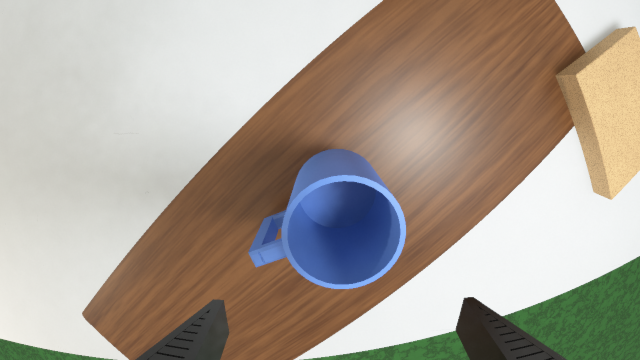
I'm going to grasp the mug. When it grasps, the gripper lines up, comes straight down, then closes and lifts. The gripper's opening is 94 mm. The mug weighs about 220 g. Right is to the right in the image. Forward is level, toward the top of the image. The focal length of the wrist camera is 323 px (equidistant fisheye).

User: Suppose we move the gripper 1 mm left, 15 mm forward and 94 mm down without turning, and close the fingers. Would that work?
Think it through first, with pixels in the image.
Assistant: Open fingertips: (261, 205) and (406, 206)
Their height above the table: 81 mm
Way in: clear.
The fingers overlap it by 18 mm from their tips.
Width at the pads: 73 mm
Once gripped, the pads press on it about 10° from head-on.
Weight: about 220 g
Center of mass: (331, 209), 17 mm horizontally from the middle of where it's gripped
The pads can hold that.
Answer: Yes.

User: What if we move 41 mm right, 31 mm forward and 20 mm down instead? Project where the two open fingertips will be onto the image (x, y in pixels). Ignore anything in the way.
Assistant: (330, 228) and (530, 223)

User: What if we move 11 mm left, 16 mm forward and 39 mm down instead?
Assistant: (221, 240) and (415, 242)

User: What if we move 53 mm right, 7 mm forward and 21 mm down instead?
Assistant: (357, 277) and (537, 264)

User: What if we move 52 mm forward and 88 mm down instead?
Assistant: (258, 150) and (415, 151)

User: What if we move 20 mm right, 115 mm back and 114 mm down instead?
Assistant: (301, 340) and (408, 337)

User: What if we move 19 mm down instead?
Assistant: (237, 292) and (445, 290)
